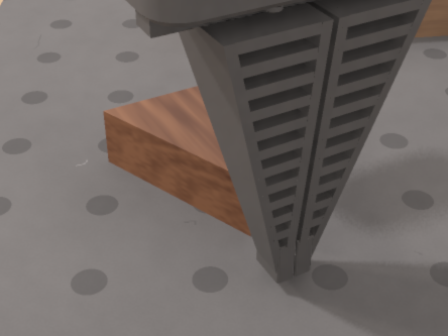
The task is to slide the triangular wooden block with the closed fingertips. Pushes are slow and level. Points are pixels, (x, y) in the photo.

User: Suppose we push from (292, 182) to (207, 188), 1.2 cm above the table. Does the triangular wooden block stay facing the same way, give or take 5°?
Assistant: No
